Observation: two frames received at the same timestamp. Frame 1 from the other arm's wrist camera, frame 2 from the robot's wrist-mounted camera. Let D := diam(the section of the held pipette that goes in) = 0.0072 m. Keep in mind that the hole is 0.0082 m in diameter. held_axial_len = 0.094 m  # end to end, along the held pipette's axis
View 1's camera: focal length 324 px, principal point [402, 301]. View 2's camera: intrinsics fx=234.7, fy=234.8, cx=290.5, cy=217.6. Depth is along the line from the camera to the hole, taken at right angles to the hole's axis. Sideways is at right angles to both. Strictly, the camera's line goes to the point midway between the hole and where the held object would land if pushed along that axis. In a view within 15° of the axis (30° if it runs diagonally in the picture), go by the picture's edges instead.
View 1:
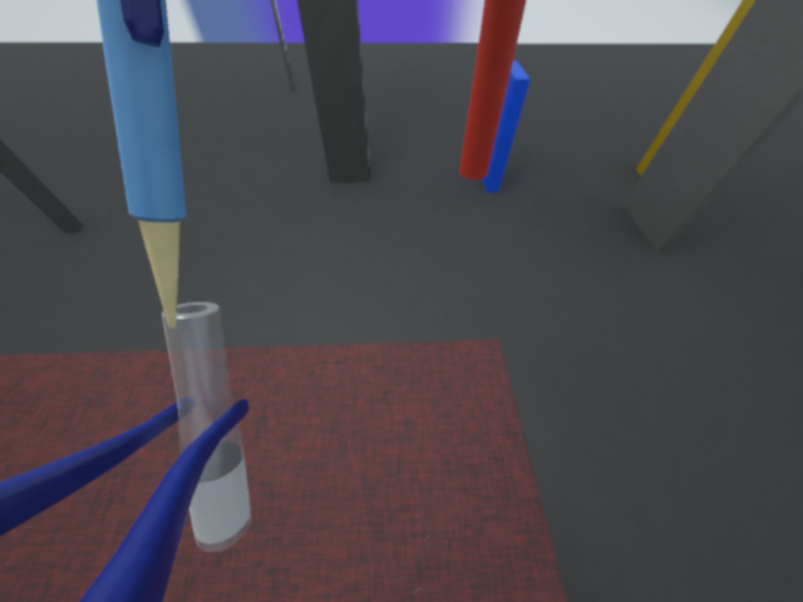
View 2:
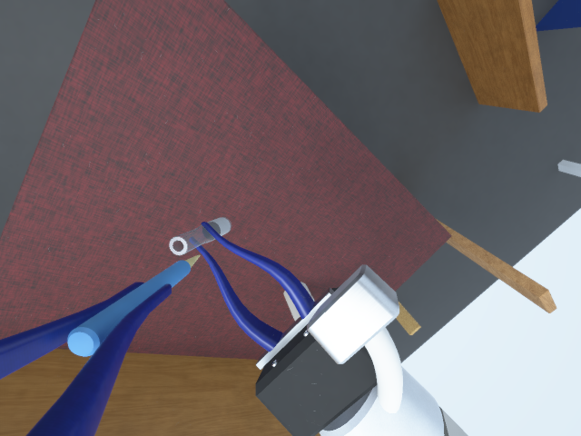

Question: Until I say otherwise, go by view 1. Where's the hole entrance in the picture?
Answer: [191, 309]
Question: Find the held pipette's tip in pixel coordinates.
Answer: [172, 326]
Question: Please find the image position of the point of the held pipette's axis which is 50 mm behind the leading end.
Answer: [142, 81]
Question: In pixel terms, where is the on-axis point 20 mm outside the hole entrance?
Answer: [181, 238]
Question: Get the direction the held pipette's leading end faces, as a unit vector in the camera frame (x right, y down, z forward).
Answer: [-0.14, 0.92, 0.36]
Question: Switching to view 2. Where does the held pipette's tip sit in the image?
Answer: [199, 255]
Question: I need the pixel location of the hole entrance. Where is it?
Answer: [178, 246]
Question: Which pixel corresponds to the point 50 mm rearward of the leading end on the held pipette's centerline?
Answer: [160, 284]
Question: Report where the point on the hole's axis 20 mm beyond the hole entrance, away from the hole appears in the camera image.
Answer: [159, 254]
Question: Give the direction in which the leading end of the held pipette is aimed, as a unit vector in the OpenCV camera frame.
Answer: [-0.01, -0.12, 0.99]
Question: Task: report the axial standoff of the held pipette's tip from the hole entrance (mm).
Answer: 1.2 mm
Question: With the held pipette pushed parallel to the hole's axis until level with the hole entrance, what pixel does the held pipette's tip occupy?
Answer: [200, 255]
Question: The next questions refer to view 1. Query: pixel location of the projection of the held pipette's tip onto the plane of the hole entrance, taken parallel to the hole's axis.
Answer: [173, 330]
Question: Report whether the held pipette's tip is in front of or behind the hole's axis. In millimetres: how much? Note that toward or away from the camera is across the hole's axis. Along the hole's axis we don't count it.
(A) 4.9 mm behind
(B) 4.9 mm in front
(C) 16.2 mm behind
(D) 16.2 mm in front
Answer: D
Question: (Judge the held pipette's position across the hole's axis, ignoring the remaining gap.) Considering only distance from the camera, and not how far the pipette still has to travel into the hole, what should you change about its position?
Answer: Move it farther from the camera
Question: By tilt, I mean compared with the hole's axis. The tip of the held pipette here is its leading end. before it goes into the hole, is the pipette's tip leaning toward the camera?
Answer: no
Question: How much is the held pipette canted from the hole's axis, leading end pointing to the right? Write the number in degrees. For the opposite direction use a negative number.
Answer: -2
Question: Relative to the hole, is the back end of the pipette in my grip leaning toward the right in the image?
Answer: Yes
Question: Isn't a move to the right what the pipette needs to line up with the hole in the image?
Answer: Yes
